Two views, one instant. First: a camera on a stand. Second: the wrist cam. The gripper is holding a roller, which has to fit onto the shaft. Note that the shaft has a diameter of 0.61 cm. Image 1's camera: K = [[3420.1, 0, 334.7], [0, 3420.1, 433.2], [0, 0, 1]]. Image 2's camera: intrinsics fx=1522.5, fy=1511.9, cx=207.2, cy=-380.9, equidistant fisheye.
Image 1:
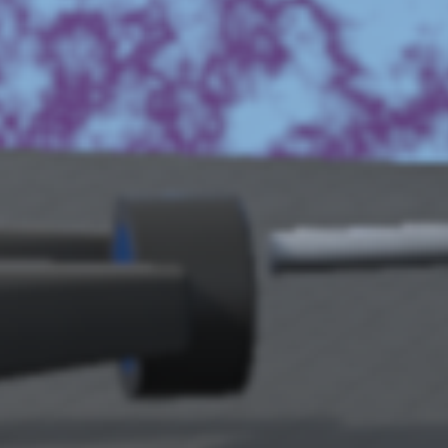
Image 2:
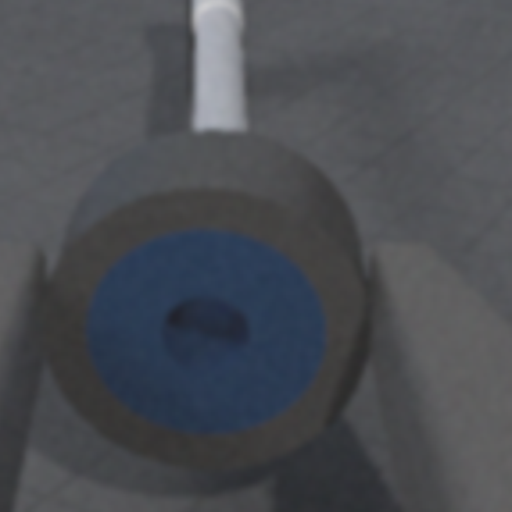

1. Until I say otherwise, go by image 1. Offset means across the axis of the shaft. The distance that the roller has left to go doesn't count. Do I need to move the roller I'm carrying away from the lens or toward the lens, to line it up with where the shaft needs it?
I need to move it toward the lens.
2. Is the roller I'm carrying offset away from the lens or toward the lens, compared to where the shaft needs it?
It's offset away from the lens.
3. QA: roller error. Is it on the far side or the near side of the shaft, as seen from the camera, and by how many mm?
Far side, 1.9 mm
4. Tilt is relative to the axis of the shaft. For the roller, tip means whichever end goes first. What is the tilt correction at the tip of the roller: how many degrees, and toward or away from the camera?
2° away from the camera
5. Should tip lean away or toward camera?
away
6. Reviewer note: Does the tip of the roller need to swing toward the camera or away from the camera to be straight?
The tip needs to swing 2° away from the camera.
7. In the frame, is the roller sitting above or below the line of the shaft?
Below
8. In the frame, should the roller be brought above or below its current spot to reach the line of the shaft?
Above
